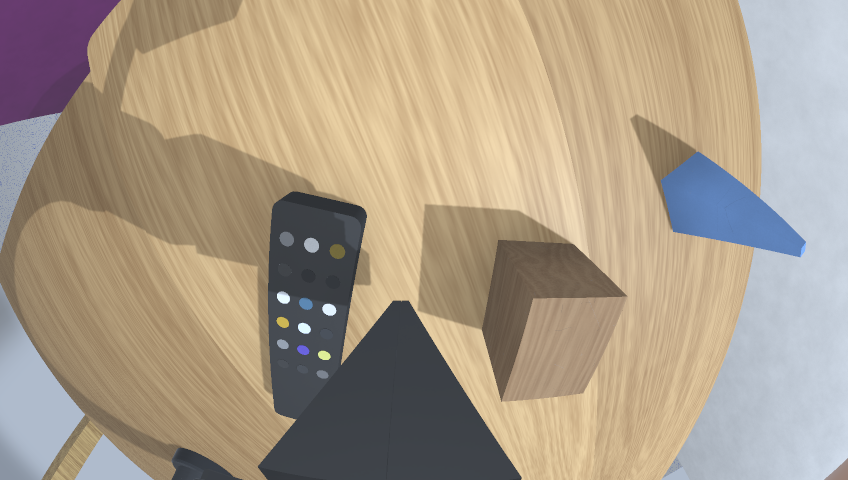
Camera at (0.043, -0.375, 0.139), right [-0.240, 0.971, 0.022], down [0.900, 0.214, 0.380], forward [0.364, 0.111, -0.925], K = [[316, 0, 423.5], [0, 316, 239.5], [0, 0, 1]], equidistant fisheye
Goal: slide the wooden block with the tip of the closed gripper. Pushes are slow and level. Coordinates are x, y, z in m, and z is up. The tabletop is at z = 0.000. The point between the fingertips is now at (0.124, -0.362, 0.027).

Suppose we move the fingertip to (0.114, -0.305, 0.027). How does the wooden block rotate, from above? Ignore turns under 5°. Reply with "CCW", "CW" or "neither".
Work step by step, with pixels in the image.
The push goes from (401, 315) to (528, 319).
In the image, it goes mostly right.
The center of mass is at (543, 317).
The push's line passes through the center of mass.
Pushing right, through the center of mass, slides it with almost no turn.
Answer: neither

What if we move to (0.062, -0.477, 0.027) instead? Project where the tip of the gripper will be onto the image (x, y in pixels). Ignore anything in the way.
(174, 128)
